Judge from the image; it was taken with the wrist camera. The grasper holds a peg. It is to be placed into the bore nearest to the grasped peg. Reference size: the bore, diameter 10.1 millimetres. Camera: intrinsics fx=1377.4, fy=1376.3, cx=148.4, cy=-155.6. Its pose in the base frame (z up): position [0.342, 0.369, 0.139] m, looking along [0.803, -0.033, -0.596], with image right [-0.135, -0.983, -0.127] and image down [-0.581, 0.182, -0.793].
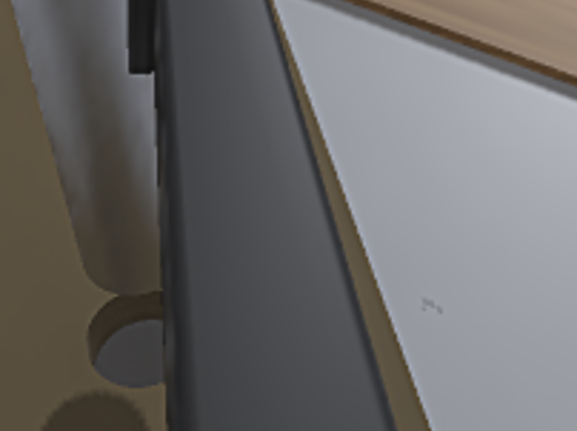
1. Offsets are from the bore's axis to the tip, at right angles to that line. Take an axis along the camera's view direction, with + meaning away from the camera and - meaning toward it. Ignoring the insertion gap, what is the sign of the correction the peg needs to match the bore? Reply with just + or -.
-
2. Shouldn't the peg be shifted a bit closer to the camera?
Yes
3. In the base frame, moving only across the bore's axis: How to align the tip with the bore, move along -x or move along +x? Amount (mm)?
2.1 mm -x
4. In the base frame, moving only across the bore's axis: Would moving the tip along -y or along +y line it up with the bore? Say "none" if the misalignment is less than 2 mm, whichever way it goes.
none
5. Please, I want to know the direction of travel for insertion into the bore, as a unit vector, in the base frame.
[0.00, 0.00, -1.00]
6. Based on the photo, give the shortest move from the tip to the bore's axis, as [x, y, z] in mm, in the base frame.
[-2.1, 1.0, 0.0]
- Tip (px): (135, 248)
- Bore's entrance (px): (141, 336)
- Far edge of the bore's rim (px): (131, 290)
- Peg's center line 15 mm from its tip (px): (108, 133)
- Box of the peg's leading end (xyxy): [81, 204, 189, 295]
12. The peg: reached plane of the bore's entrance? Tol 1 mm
No
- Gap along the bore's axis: 9.8 mm
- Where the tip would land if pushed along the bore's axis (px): (149, 314)
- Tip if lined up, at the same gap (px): (126, 270)
